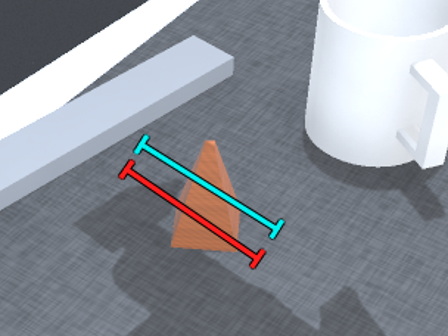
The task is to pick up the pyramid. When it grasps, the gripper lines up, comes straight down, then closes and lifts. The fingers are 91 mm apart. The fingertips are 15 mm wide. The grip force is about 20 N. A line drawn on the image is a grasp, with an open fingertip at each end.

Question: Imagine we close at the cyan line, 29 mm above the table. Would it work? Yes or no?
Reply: Yes
